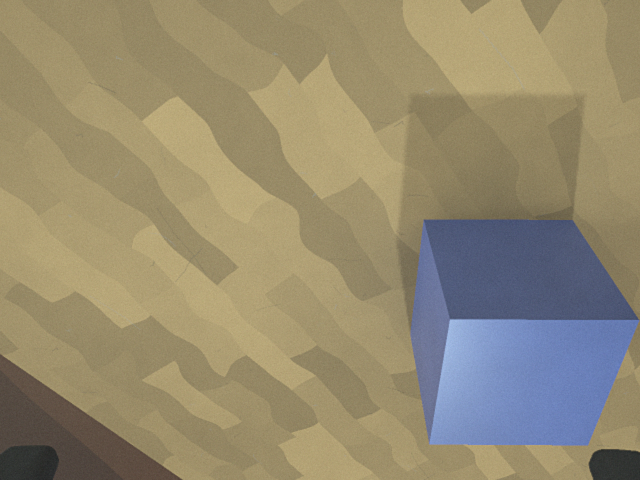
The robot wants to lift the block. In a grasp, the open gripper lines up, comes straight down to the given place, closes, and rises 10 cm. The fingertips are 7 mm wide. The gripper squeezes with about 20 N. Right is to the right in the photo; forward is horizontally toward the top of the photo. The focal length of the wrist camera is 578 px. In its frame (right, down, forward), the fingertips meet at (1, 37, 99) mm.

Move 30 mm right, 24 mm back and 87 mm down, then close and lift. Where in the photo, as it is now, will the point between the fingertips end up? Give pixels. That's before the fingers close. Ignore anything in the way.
(419, 266)

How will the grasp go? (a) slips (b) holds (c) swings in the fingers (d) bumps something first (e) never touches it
d
